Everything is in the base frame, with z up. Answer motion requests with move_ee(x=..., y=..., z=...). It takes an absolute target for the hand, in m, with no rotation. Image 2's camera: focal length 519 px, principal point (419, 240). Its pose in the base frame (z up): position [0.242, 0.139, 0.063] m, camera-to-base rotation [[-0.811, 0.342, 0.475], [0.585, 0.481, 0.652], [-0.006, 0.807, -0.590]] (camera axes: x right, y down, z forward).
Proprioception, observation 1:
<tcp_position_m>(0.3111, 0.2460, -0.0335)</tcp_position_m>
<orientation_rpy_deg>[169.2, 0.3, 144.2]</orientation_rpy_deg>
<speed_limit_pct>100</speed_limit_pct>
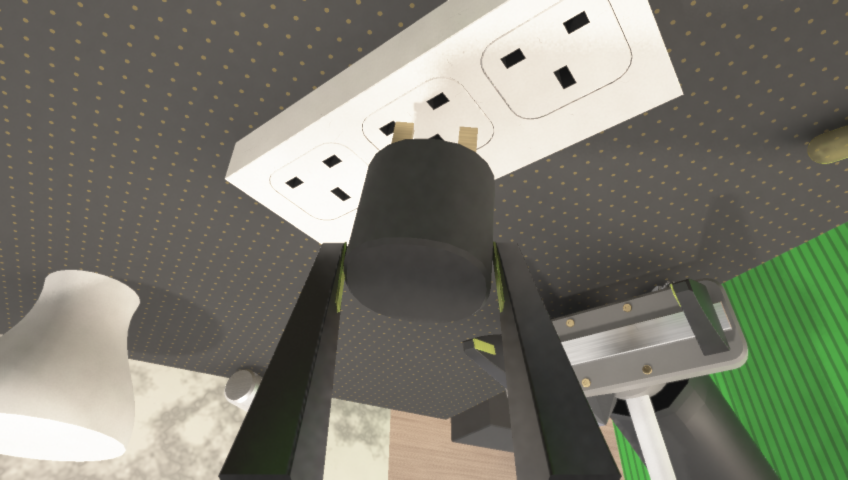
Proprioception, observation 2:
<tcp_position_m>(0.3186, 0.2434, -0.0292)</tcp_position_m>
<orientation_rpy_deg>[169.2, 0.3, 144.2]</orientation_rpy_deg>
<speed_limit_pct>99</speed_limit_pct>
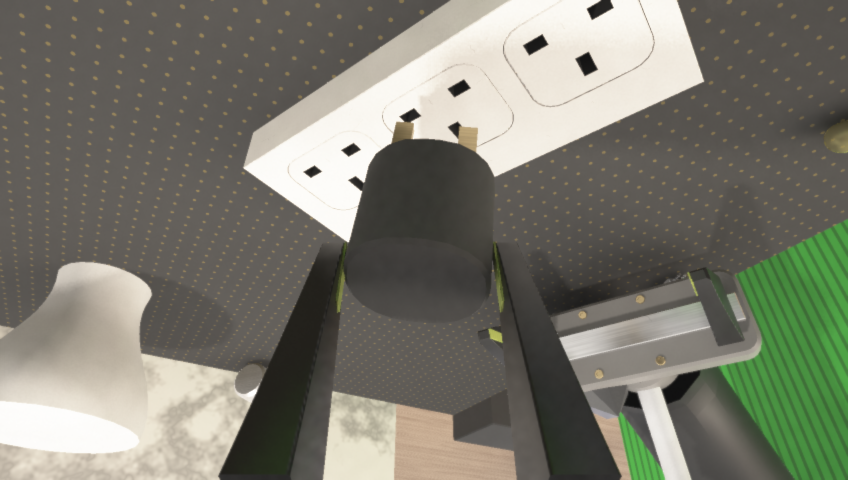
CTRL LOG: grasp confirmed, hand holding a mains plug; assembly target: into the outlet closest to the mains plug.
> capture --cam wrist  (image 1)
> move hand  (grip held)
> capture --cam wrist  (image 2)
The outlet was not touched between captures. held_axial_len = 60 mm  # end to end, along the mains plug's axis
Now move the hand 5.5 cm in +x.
move_ee(x=0.3736, y=0.2434, z=-0.0292)

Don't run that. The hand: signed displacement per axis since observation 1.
(0.0075, -0.0026, 0.0043)

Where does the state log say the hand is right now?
(0.3186, 0.2434, -0.0292)
